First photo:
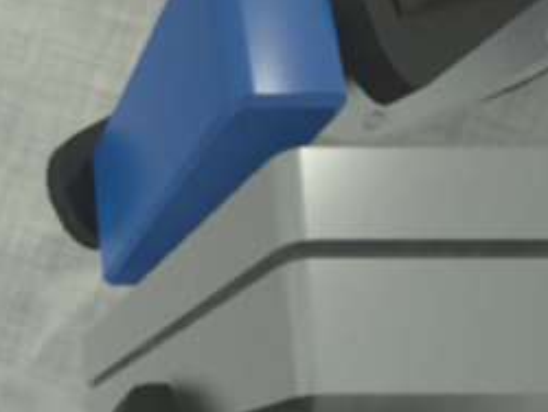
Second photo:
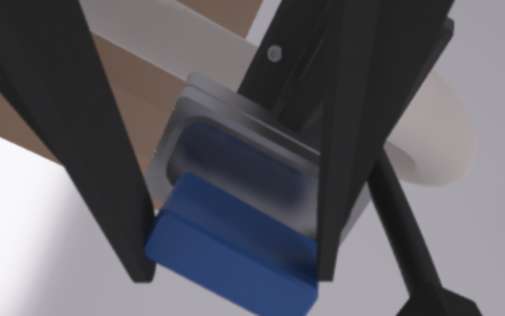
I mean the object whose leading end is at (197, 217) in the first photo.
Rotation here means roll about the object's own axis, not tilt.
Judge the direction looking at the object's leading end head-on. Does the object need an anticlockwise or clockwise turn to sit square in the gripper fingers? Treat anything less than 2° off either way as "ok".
clockwise

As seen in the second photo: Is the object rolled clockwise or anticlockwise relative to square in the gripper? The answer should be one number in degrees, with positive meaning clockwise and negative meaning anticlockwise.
+30

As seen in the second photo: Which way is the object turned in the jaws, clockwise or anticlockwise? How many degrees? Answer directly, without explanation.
30° clockwise

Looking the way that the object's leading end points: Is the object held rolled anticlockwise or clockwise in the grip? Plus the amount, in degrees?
30° clockwise
